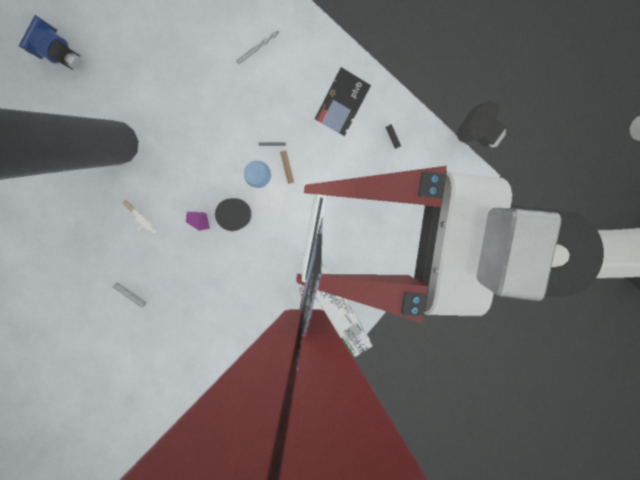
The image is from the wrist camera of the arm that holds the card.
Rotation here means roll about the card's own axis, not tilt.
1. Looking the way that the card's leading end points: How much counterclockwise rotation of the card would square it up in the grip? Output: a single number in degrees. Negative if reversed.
14
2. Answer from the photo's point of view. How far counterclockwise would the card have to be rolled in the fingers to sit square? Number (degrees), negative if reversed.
14
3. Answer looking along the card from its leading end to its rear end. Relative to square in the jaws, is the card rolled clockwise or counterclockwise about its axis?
counterclockwise
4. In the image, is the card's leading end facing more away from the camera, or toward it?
away
